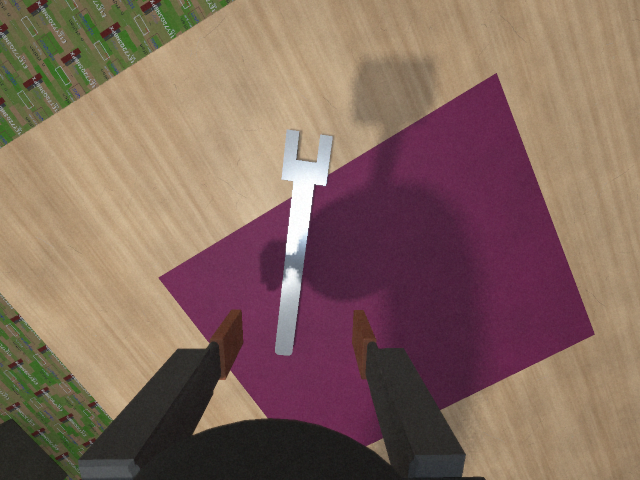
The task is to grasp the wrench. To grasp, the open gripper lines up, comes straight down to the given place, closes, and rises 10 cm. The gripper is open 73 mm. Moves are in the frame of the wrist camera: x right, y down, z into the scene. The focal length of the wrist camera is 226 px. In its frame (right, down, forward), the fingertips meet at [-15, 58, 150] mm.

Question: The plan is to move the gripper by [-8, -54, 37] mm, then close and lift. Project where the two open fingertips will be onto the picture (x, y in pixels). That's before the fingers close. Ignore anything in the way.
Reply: [248, 244] and [336, 245]

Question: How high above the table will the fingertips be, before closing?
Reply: 14 mm

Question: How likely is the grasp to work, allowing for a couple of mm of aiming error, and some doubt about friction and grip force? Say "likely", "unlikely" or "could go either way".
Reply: unlikely

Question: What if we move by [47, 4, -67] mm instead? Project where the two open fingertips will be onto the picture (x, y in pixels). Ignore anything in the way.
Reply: [307, 408] and [504, 406]

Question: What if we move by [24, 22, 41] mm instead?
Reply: [287, 334] and [373, 334]
